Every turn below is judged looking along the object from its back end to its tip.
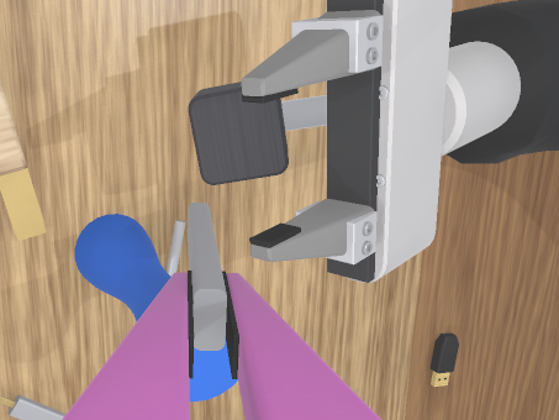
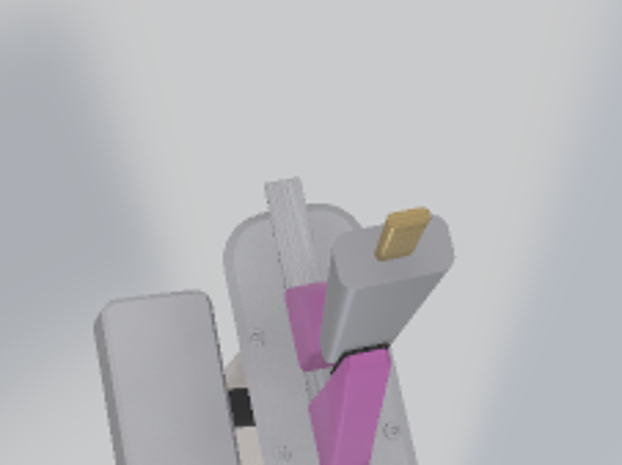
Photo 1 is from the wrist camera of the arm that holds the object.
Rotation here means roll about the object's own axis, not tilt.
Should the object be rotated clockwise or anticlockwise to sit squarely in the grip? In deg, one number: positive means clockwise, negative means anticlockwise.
0

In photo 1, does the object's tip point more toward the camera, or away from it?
Away
